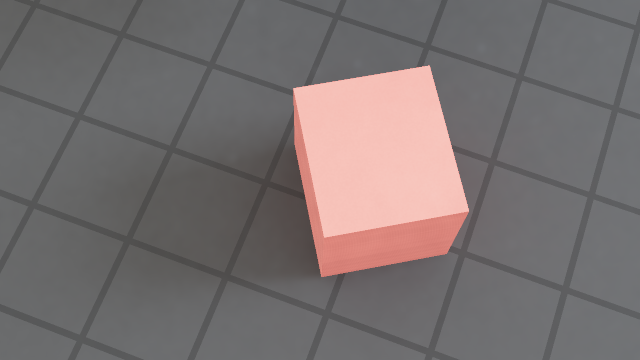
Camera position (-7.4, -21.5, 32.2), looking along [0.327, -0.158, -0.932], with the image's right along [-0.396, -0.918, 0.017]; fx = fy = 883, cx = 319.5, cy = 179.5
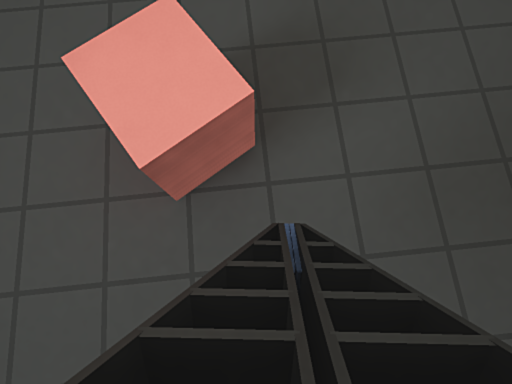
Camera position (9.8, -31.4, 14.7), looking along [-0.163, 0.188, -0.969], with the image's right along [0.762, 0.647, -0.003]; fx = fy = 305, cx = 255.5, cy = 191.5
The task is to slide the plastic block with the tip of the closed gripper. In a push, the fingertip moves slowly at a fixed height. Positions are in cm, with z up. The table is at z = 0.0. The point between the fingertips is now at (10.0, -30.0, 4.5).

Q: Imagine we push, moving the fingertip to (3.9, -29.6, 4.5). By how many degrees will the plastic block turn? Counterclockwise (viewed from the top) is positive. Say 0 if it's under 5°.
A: -12

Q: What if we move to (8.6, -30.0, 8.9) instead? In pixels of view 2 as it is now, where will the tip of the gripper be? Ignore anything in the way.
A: (254, 175)
